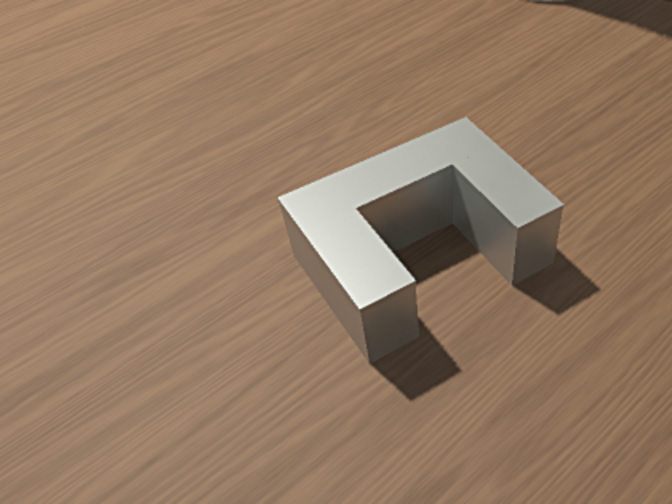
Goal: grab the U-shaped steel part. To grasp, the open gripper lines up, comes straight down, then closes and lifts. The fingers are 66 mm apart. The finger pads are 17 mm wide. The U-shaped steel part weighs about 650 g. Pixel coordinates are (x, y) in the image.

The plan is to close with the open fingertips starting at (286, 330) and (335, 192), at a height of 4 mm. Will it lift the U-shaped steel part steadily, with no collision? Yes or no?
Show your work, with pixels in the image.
Way in: clear.
The fingers overlap it by 26 mm from their tips.
They meet a corner or a slope.
That's too steep for friction to hold.
Answer: No
